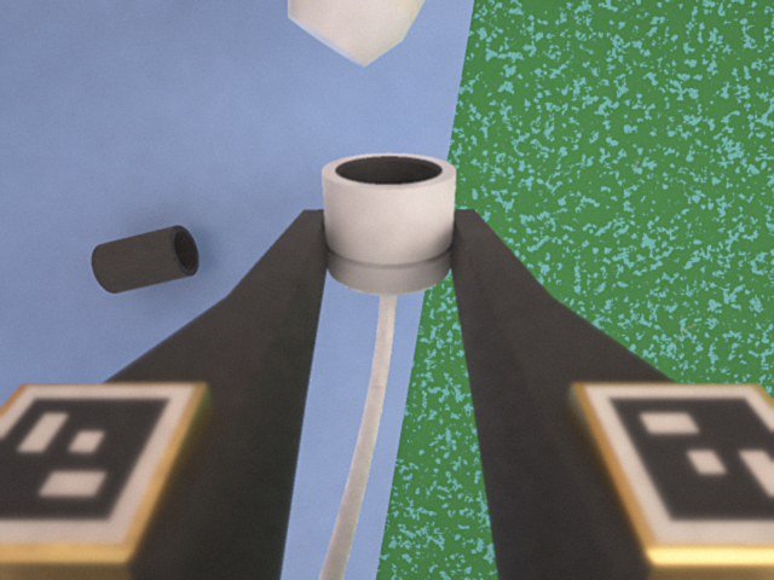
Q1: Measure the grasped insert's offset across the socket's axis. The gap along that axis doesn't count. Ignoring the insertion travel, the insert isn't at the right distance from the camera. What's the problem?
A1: It's too close to the camera.
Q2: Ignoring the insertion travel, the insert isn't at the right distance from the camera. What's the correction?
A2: Move it farther from the camera.
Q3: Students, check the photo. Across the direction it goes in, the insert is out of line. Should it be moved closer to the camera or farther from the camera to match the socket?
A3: Farther
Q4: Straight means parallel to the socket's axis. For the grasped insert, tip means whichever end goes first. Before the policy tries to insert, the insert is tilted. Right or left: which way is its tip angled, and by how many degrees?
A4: Left, 32 degrees
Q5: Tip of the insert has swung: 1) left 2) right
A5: 1
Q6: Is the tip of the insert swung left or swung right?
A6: It's swung left.
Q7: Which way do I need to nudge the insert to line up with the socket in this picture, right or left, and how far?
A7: Right, 11.0 mm
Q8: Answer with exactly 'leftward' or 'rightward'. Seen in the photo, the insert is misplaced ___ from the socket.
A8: leftward
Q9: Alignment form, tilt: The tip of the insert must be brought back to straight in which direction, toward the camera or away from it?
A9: The tip must be brought back 9° away from the camera.
